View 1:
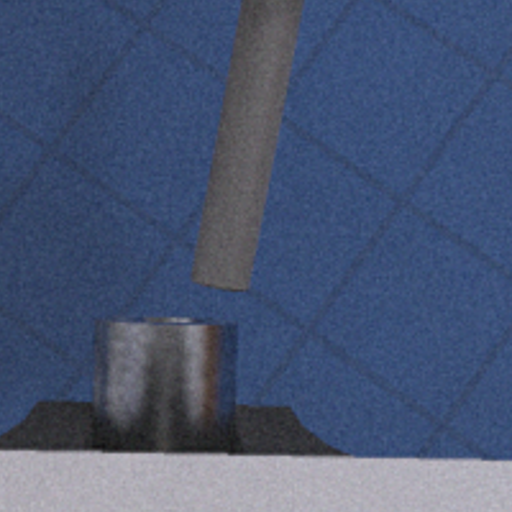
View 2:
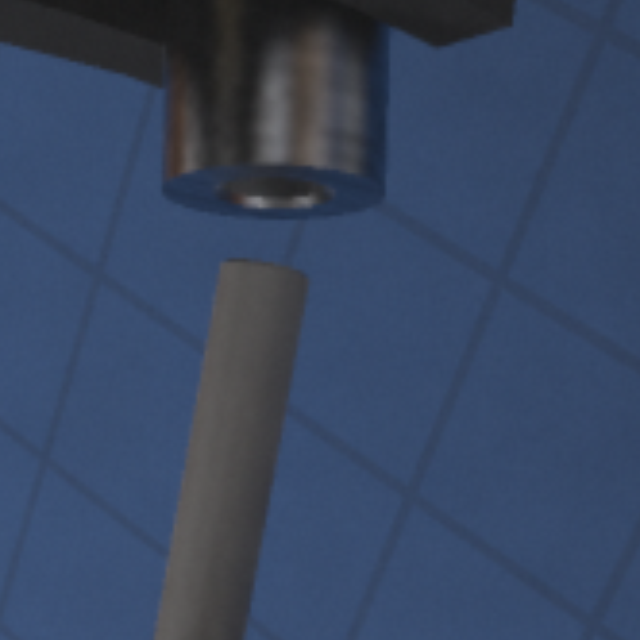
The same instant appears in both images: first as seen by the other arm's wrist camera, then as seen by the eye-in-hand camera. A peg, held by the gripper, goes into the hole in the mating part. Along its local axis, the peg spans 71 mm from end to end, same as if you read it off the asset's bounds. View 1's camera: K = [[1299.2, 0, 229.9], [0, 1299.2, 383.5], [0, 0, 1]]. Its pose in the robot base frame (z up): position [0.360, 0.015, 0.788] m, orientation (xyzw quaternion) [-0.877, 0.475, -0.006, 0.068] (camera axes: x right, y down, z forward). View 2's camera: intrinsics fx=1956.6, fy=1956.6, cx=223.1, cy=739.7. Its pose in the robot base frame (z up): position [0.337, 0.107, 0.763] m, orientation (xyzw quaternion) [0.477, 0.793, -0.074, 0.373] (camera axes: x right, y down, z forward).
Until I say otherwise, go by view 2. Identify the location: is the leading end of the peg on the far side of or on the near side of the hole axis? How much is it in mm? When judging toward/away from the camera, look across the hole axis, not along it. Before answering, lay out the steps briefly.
View 2: tip at (266,267), hole at (273,193)
View 1: tip at (219,286), hole at (166,320)
Let g be the gap along the axis, d the offset away from view 2's camera, and s the offset to the right in view 2
s ≈ -0.3 mm
In view 2 it looks 4.5 mm out along the axis: 0.97 g + 0.24 d = 4.5
In view 1 it looks 4.9 mm across the axis (right is positive): 0.74 d - 0.67 s = 4.9
Solving: g = 3.1 mm, d = 6.4 mm
Final answer: Far side, 6.4 mm

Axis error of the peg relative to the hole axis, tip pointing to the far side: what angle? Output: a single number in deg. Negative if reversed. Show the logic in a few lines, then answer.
If it were straight, the peg would be seen about 78° from end-on
It's seen about 82° from end-on
Its back end leans 82 - 78 = 4° to the far side, so its tip points to the near side
Final answer: -4

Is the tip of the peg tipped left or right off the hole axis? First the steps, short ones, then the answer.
Tip at (266,267)
20 mm back along its center line: (209,581)
If it were straight, that would be at (257,586)
The difference has a component of 48.5 px left
At about 15.72 px/mm, that's 48.5 / 15.72 = 3.1 mm
Its back end leans asin(3.1 / 20) = 9° that way, so its tip points right
Final answer: Right
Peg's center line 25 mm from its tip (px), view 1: (269,21)
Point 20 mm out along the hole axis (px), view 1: (171,100)
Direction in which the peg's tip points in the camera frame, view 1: [-0.19, 0.97, 0.17]
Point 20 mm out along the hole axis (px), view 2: (264,530)
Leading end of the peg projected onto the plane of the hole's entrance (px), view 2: (267,218)
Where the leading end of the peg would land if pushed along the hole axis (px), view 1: (218,318)
